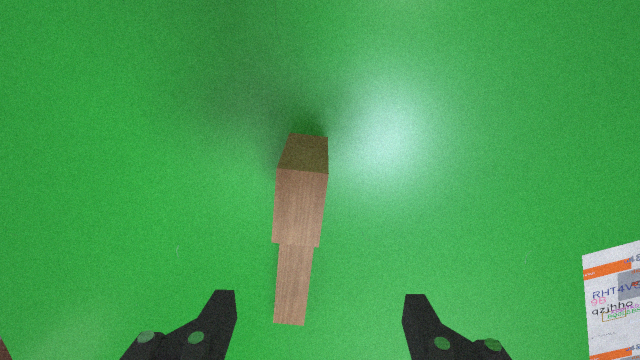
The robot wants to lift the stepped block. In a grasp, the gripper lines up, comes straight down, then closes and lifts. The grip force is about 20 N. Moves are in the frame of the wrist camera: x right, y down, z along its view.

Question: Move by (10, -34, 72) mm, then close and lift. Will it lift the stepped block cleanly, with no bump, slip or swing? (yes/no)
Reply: no

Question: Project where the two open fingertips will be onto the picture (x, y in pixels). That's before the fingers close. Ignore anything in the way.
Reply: (282, 201) and (389, 203)
